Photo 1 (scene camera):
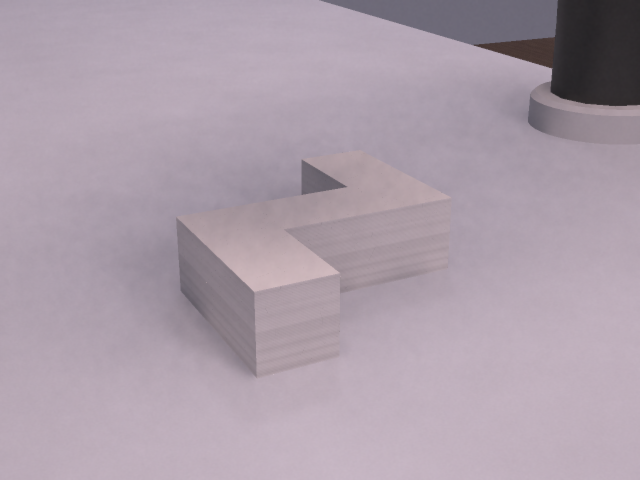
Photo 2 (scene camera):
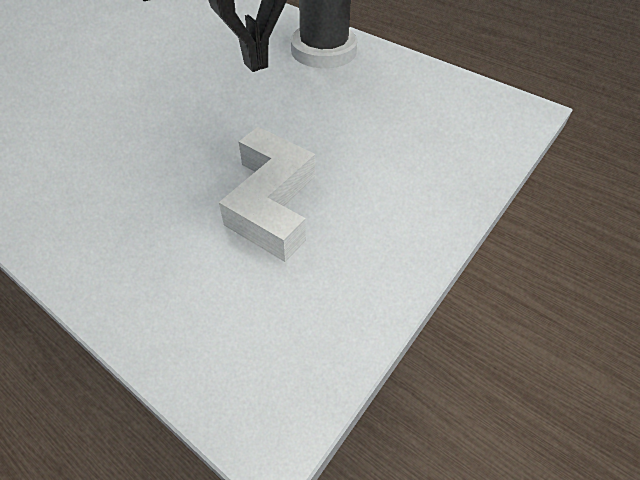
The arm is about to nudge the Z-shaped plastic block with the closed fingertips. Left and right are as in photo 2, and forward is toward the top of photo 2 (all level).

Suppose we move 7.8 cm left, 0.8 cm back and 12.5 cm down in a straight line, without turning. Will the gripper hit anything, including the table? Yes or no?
No
